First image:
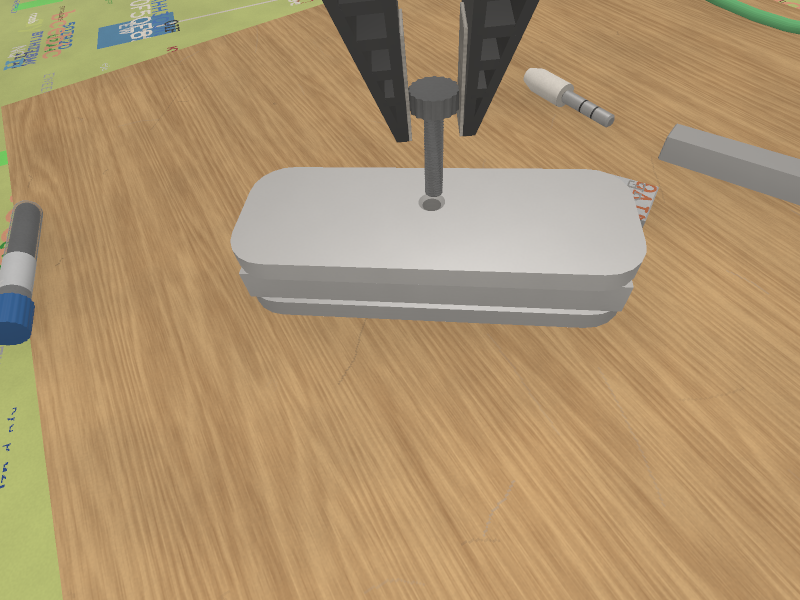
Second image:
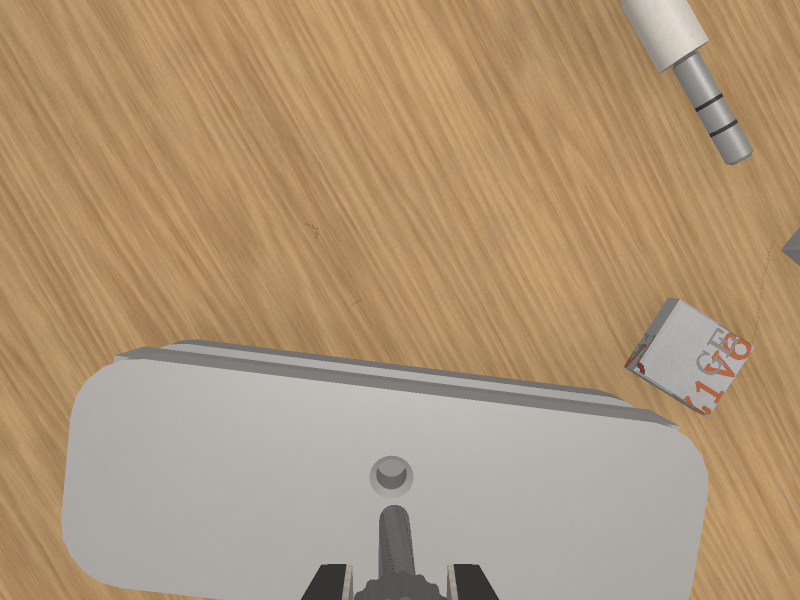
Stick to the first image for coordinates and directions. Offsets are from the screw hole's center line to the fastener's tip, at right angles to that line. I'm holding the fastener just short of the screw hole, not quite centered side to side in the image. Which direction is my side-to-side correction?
Leftward.
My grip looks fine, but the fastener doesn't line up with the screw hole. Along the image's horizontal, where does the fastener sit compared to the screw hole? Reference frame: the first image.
To the right of it.
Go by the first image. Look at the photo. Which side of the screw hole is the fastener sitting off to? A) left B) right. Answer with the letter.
B
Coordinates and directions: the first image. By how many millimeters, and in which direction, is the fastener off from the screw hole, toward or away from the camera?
4.7 mm toward the camera
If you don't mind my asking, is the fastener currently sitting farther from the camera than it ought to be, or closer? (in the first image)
closer
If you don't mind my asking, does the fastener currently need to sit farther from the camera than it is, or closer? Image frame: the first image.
farther
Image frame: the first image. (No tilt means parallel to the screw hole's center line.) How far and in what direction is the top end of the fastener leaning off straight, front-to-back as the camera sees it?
2.6° away from the camera
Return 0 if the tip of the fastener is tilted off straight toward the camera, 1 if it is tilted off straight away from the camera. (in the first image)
0
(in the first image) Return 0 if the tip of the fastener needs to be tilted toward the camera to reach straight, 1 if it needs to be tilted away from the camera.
1
